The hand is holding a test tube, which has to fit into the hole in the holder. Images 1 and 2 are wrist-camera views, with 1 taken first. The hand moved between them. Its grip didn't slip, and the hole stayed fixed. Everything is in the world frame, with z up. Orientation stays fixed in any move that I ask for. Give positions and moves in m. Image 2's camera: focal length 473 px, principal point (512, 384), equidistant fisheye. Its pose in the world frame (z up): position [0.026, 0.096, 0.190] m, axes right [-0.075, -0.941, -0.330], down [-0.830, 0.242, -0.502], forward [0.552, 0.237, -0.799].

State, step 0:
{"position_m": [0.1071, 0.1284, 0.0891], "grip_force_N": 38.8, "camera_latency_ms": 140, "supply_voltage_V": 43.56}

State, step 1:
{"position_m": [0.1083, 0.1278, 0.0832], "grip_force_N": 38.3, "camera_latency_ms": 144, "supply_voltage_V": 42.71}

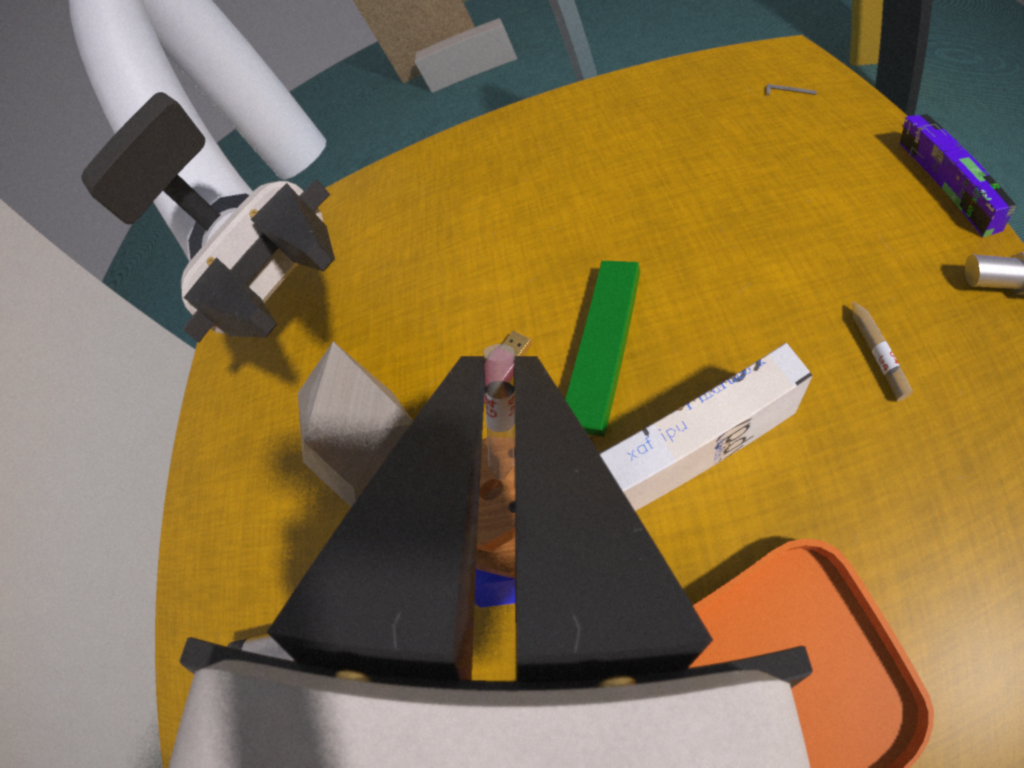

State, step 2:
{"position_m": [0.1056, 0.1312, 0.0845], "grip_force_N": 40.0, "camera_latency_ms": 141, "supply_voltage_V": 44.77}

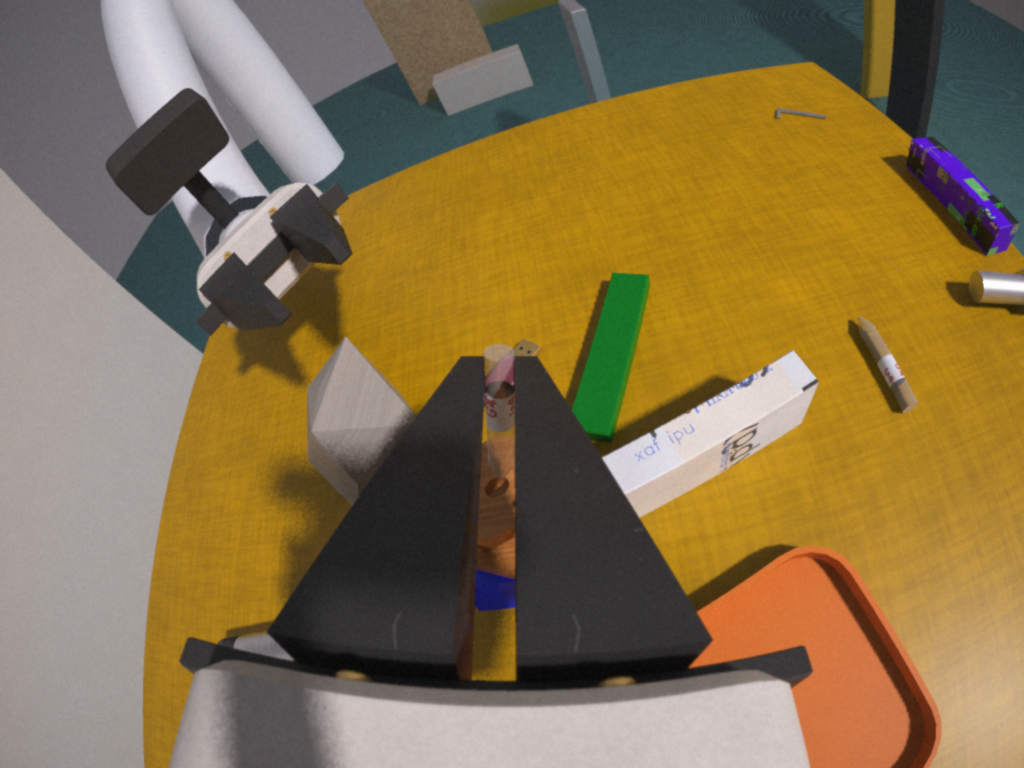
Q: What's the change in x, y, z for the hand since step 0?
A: [-0.0015, 0.0028, -0.0046]
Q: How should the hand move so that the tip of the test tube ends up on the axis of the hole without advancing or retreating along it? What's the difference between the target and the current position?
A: [-0.0012, 0.0027, 0.0004]
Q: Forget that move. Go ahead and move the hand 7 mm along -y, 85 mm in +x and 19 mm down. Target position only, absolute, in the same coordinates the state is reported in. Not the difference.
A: [0.1906, 0.1242, 0.0655]
